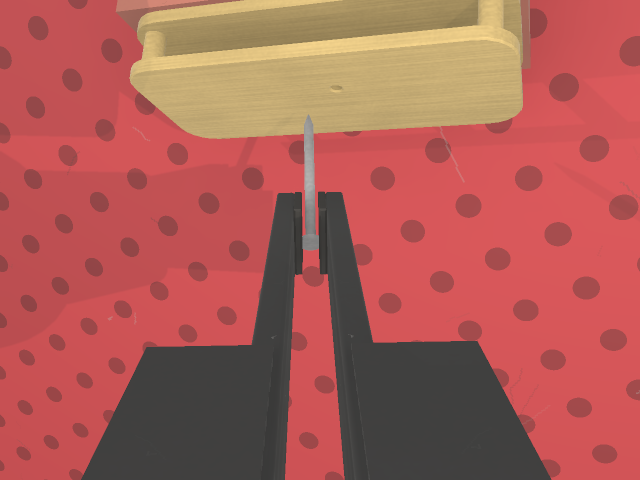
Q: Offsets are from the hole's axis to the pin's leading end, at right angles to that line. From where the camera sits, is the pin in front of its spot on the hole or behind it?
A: behind
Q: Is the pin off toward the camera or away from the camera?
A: away from the camera
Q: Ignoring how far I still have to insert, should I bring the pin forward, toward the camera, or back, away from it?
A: I should bring it forward.
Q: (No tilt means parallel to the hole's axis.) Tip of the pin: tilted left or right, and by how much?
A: Left by 5°
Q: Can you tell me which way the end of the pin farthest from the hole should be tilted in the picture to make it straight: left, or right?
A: Left
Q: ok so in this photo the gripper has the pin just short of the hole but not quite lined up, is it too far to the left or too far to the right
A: too far to the left
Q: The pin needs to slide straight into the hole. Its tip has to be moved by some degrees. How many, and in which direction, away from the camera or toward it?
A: 17 degrees, toward the camera.
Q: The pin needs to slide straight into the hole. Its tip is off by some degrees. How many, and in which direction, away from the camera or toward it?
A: 17 degrees, away from the camera.
